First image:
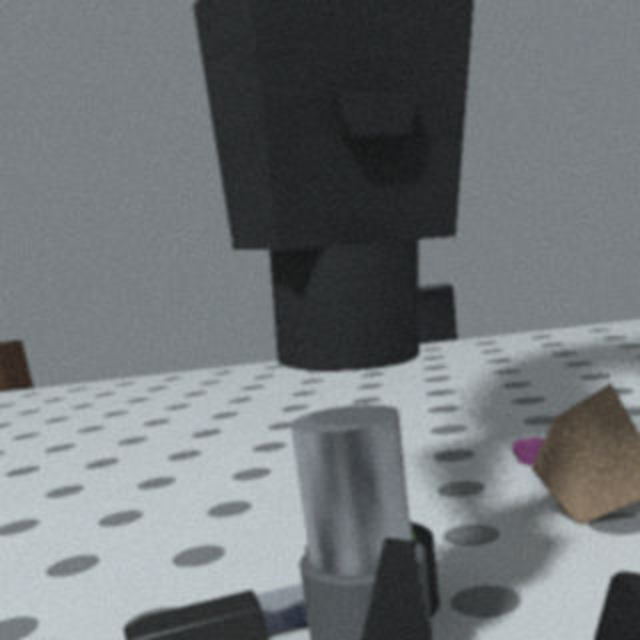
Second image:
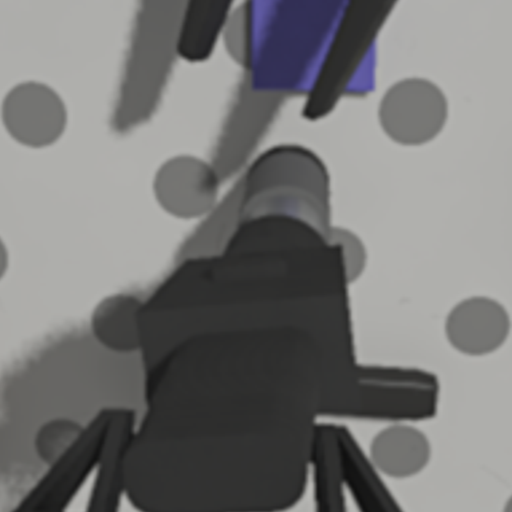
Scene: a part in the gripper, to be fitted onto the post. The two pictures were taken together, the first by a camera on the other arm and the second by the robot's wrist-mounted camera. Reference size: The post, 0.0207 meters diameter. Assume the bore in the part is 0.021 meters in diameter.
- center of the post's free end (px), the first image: (344, 417)
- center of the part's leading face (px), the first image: (348, 357)
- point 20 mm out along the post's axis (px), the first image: (331, 310)
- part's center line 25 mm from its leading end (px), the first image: (341, 208)
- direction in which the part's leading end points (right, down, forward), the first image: [0.06, 0.94, 0.33]
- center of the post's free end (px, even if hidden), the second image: (280, 270)
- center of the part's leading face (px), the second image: (277, 267)
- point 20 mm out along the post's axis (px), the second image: (277, 302)
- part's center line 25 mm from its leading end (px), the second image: (266, 304)
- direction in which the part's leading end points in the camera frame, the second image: [0.13, -0.30, 0.95]
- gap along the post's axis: 11.7 mm
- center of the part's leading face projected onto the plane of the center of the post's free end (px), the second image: (279, 250)
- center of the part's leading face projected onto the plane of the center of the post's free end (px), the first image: (355, 421)

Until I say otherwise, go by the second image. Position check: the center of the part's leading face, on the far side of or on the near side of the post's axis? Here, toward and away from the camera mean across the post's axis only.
near side

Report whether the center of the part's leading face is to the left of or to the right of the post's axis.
left

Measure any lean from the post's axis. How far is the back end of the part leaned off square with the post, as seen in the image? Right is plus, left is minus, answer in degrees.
-3.6°

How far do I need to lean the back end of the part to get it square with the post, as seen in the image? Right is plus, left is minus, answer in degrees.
3.6°

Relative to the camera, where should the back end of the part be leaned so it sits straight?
Away from the camera
